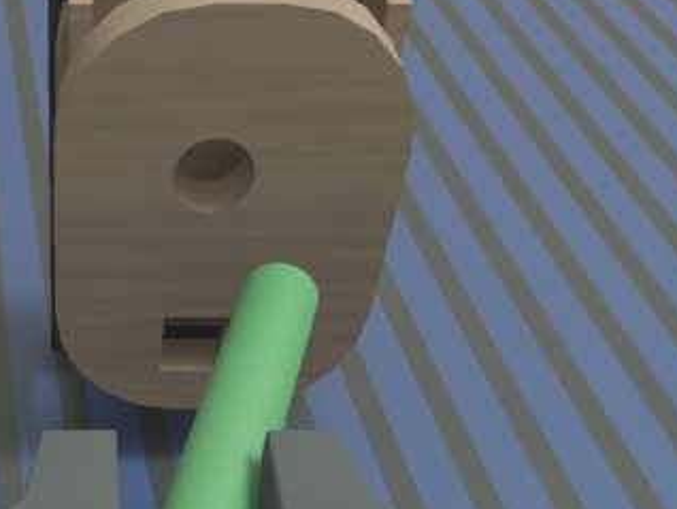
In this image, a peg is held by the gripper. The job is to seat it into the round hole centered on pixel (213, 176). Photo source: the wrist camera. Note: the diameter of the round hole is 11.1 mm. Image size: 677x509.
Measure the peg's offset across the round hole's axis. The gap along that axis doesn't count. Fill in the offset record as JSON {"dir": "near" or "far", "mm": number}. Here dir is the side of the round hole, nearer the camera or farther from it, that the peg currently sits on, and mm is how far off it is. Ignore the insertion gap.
{"dir": "far", "mm": 11}

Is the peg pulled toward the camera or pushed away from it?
pushed
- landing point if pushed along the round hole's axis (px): [267, 235]
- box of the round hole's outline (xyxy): [173, 138, 254, 211]
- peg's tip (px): [279, 296]

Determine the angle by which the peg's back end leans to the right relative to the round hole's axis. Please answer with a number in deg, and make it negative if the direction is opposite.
-17

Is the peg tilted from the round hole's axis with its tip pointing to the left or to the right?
right
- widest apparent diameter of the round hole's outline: 83 px
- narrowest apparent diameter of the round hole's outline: 71 px
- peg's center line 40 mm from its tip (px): [213, 501]

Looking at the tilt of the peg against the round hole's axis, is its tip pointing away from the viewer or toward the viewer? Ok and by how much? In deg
away, 6°

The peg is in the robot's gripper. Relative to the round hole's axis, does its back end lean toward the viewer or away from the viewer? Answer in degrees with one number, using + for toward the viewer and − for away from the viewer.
6
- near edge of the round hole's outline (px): [206, 139]
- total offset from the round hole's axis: 13 mm
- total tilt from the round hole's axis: 18°
